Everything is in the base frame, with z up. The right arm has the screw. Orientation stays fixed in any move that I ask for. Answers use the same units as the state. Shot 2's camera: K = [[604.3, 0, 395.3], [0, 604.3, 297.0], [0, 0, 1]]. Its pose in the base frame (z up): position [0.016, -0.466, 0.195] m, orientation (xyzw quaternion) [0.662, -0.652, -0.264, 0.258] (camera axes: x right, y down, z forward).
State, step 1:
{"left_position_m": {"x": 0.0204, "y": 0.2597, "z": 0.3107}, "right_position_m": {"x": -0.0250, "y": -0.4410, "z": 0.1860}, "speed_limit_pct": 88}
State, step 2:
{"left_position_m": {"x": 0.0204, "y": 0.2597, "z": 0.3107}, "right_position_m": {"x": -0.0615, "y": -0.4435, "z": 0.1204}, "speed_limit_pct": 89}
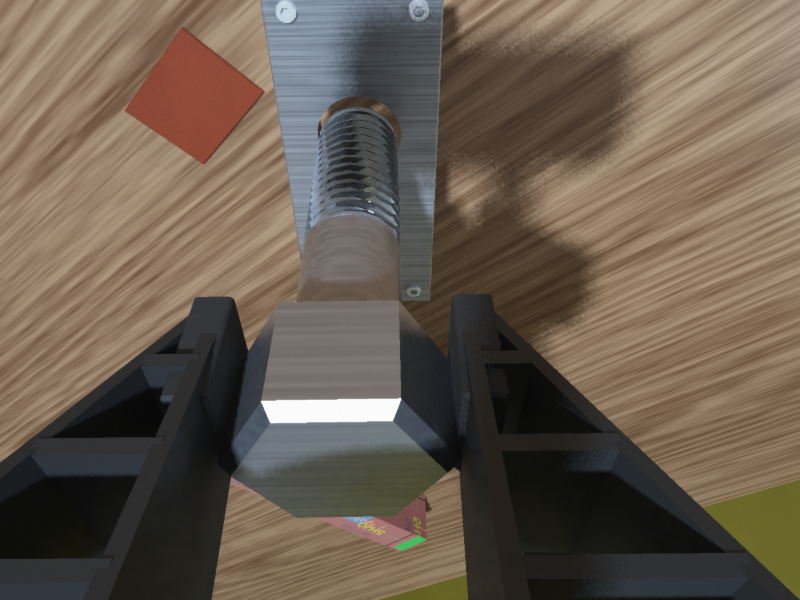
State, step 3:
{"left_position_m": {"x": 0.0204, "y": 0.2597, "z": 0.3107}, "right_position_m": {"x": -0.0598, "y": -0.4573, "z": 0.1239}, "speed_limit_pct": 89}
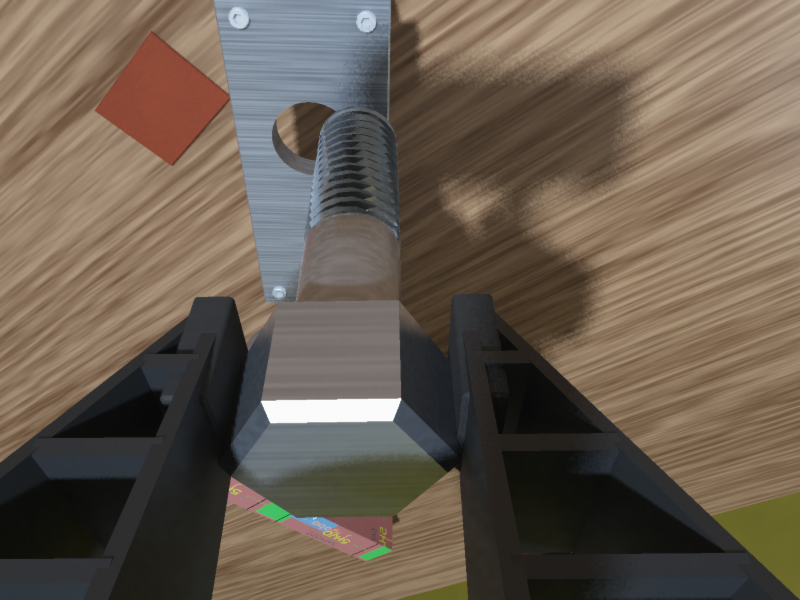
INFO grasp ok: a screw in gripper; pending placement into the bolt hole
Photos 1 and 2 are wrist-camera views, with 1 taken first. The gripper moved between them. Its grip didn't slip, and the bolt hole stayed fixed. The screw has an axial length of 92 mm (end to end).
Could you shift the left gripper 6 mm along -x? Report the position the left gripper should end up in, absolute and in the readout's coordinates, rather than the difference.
{"x": 0.0144, "y": 0.2597, "z": 0.3107}
